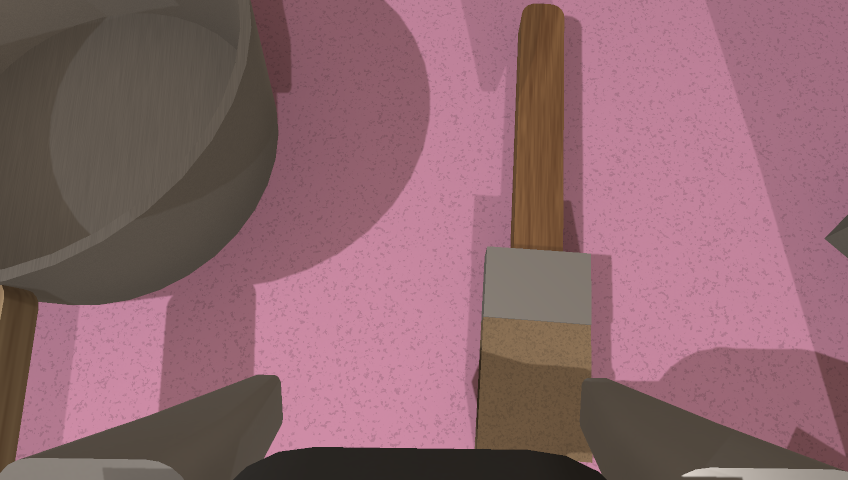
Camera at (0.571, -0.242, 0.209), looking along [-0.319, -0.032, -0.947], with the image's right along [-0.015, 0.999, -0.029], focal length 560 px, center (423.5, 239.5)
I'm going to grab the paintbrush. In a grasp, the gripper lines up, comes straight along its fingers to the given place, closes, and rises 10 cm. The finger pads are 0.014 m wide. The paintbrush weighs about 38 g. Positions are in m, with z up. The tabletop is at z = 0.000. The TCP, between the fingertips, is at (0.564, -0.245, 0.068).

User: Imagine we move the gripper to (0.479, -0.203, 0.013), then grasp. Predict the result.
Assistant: It's held firmly, and lifts cleanly.
